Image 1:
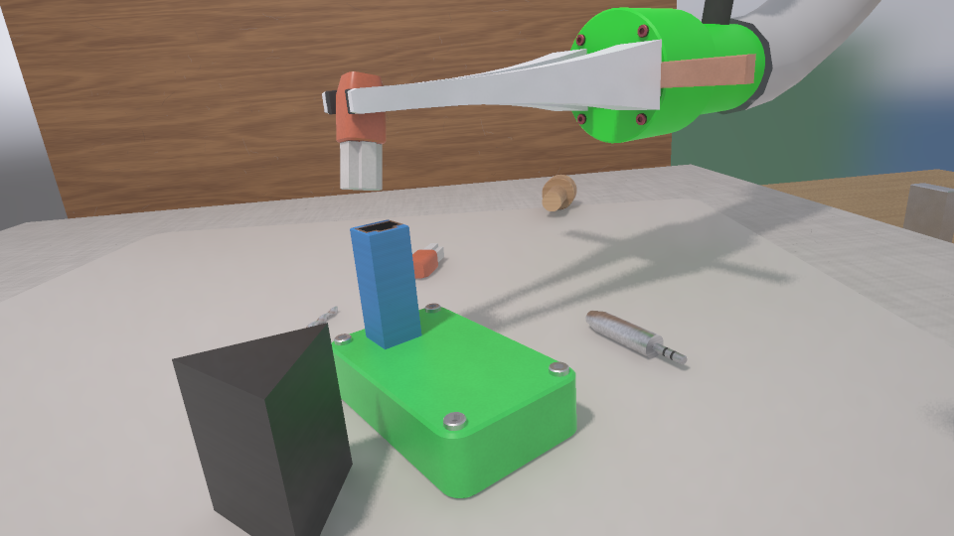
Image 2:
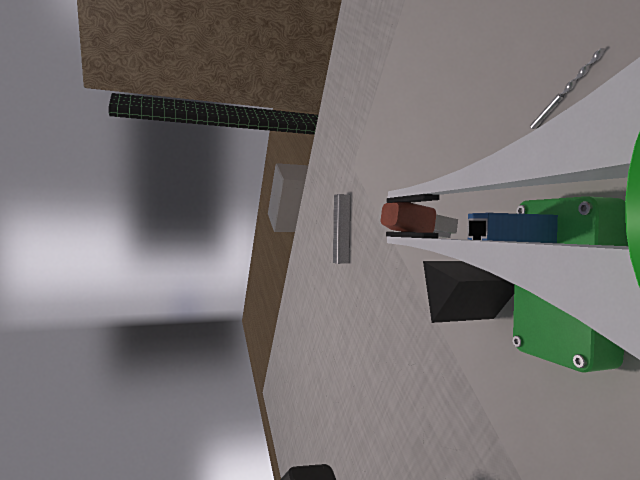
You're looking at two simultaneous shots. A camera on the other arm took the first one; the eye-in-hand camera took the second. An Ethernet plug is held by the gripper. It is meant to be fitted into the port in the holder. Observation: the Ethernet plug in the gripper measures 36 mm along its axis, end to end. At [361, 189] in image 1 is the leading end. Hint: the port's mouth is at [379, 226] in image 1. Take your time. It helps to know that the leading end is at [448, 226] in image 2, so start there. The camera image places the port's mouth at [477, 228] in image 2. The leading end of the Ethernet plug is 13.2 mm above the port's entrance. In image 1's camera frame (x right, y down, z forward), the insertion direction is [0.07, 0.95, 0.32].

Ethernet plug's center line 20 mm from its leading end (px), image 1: [361, 127]
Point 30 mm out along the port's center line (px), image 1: [366, 135]
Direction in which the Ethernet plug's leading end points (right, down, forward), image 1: [-0.02, 1.00, 0.09]
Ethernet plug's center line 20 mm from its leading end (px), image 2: [416, 219]
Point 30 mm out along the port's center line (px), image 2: [421, 227]
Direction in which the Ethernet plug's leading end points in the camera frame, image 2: [0.83, 0.12, 0.54]
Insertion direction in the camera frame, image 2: [0.94, 0.00, 0.35]
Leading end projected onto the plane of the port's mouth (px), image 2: [471, 226]
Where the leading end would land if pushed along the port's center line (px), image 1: [366, 228]
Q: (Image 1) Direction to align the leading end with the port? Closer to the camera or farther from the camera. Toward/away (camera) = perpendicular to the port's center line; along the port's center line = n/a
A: Farther
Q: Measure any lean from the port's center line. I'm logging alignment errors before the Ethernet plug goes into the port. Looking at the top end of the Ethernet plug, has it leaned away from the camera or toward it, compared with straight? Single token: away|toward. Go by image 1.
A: away
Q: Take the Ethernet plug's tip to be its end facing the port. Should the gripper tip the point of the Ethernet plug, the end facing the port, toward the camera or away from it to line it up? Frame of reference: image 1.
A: Away from it
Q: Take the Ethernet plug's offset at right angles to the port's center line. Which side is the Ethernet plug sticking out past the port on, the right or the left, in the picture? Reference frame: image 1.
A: left
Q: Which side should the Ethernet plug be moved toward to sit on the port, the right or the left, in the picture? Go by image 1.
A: right
